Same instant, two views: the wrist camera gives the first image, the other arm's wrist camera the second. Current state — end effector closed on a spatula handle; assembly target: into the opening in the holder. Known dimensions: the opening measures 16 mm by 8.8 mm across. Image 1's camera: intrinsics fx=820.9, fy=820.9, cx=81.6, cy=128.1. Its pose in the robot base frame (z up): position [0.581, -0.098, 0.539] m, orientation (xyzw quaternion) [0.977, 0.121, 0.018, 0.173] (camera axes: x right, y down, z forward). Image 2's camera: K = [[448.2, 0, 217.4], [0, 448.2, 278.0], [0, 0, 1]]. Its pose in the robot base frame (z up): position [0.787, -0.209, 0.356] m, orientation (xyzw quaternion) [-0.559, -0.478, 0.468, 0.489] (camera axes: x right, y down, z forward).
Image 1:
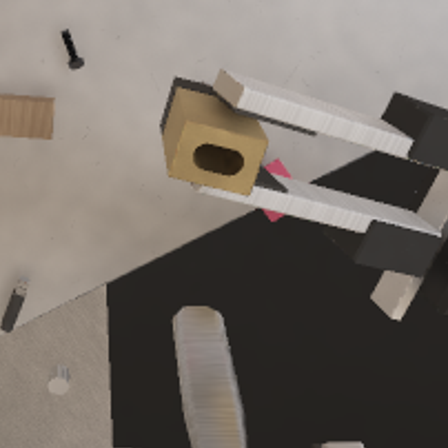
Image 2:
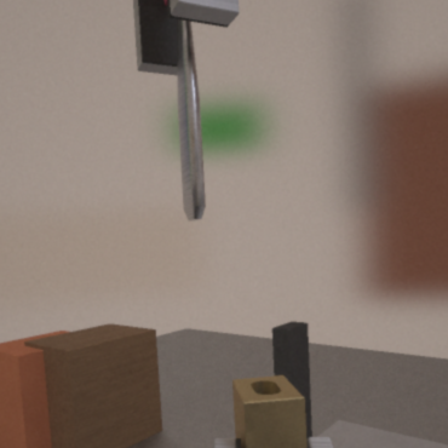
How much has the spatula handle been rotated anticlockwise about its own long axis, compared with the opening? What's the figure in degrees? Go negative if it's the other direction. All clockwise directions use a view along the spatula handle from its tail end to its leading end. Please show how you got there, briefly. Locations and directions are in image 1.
Across its leading end, its midline runs from (181, 312) to (210, 310)
Matched to the opening, that would run from (181, 308) to (209, 314)
So it's rolled about 18° anticlockwise
So: 18

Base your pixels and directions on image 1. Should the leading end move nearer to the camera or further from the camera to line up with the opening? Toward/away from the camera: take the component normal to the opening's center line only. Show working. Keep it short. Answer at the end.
Image 1: leading end at (195, 311), opening at (218, 159)
Image 2: leading end at (195, 219), opening at (265, 387)
Let g be the gap along the axis, d the offset away from image 1's camera, and s the offset to the right in image 1
s ≈ -15.7 mm
In image 1 it looks 34.1 mm out along the axis: 0.39 g + 0.92 d + 0.07 s = 34.1
In image 2 it looks 55.9 mm out along the axis: 0.96 g - 0.19 d - 0.22 s = 55.9
Solving: g = 57.4 mm, d = 13.9 mm
So: nearer

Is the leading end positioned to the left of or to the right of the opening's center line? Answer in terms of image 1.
left

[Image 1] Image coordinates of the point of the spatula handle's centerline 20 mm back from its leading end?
(204, 359)

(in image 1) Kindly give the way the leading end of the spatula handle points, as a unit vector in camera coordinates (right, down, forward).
[0.03, -0.33, 0.94]

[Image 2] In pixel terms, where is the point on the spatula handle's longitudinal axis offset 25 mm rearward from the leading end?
(190, 145)

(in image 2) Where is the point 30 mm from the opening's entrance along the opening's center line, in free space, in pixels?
(261, 298)

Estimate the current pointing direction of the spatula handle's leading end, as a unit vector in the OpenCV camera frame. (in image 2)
[0.05, 1.00, 0.05]

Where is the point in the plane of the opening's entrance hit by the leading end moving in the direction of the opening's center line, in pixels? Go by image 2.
(204, 386)

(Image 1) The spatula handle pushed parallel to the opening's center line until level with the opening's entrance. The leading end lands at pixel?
(178, 211)
